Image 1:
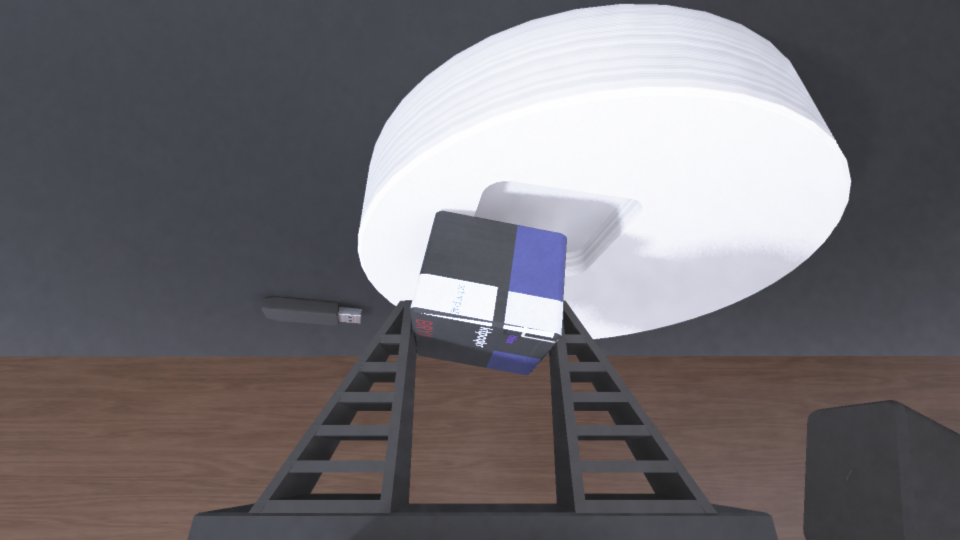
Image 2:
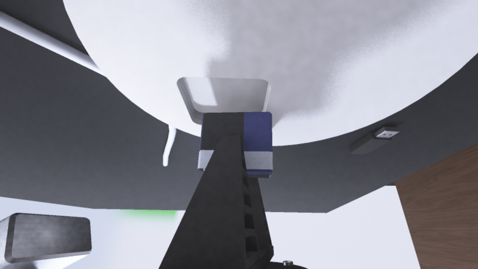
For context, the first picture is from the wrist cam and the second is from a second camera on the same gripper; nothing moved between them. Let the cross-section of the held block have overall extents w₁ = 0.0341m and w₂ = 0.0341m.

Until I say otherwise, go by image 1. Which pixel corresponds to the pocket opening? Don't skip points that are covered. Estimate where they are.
[542, 237]

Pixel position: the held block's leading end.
[493, 254]

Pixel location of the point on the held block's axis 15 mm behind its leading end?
[486, 301]

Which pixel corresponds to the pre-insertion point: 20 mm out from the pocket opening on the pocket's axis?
[548, 302]

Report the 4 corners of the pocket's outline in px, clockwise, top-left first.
[487, 177], [651, 201], [579, 277], [457, 265]

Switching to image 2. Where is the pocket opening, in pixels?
[225, 106]

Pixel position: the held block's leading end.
[240, 123]

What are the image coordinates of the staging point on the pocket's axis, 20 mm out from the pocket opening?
[223, 141]

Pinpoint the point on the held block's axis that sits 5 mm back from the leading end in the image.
[239, 132]

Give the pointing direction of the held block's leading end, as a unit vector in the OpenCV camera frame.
[0.03, -0.96, 0.28]

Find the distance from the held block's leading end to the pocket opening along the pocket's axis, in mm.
3

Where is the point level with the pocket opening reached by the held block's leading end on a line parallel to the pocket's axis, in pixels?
[240, 119]

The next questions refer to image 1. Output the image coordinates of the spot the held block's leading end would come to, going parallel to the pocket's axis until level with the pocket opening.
[493, 246]

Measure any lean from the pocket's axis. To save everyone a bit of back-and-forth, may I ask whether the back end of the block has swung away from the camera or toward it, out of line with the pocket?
Toward

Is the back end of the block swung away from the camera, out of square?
No

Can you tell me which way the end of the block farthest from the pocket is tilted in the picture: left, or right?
Left

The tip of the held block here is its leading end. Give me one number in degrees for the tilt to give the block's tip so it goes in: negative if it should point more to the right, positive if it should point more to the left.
+9°

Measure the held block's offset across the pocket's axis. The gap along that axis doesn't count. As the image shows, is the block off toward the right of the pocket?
No

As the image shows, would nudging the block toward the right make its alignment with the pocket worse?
No

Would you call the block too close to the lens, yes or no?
No

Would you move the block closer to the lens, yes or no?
Yes

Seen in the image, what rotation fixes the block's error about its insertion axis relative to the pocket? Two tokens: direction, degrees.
clockwise 6

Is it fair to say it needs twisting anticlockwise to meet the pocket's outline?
No

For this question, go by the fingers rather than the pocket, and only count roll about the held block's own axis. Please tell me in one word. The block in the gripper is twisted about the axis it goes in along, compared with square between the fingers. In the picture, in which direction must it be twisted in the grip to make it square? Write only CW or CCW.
CCW

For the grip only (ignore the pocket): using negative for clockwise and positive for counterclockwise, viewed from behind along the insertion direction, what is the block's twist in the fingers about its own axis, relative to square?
-6°
